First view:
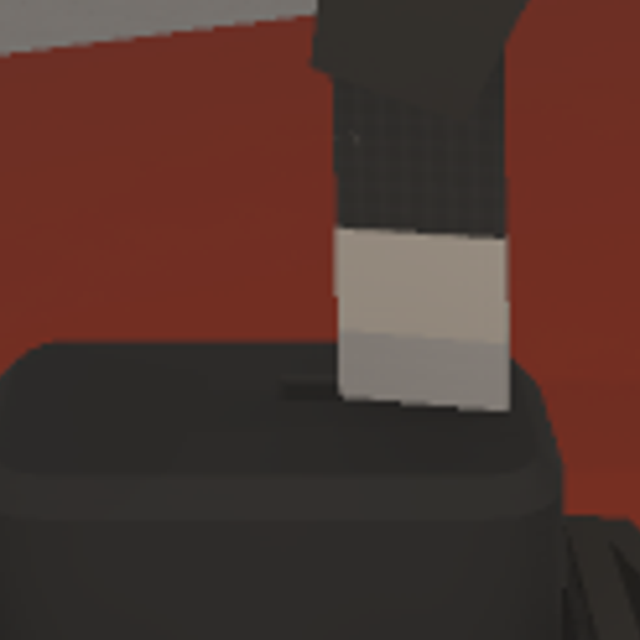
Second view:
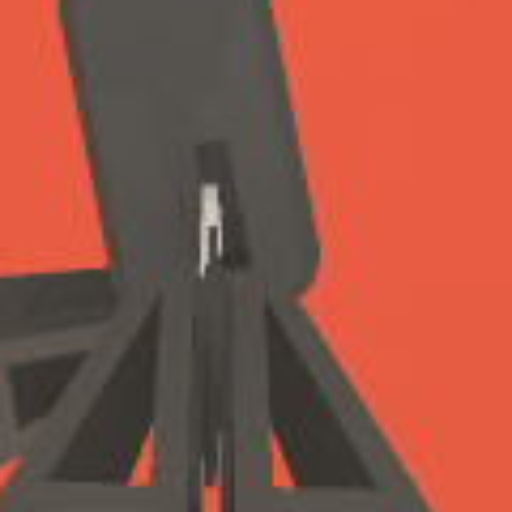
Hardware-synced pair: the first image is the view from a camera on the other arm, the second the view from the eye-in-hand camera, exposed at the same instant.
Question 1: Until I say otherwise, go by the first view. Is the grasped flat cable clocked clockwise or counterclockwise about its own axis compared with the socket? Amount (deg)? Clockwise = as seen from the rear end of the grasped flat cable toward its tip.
Clockwise, 14°
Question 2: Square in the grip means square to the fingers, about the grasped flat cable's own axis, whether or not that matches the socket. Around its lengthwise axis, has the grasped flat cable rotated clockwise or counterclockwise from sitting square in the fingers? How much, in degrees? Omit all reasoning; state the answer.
Clockwise, 2°
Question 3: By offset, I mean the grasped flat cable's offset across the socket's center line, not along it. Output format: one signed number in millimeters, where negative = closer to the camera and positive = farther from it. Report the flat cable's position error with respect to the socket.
-1.6
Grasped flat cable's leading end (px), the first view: (424, 398)
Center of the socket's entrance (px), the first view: (376, 387)
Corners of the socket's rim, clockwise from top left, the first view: (283, 377), (467, 377), (472, 398), (284, 398)
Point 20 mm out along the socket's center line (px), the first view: (379, 55)
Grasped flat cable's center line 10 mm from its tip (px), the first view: (420, 230)
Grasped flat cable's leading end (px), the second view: (207, 242)
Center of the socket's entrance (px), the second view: (222, 206)
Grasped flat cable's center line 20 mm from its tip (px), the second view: (211, 343)
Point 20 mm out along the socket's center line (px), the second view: (226, 310)
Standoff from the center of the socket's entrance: 0.3 mm
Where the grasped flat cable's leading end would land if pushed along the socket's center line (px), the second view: (207, 241)
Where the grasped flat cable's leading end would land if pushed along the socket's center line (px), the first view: (424, 404)
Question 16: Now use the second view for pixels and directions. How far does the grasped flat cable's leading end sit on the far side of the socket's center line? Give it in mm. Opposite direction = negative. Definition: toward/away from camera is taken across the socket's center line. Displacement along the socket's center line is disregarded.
+2.9
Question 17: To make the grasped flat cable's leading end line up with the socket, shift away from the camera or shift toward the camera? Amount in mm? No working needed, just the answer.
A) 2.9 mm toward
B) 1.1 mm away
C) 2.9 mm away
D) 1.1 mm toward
A
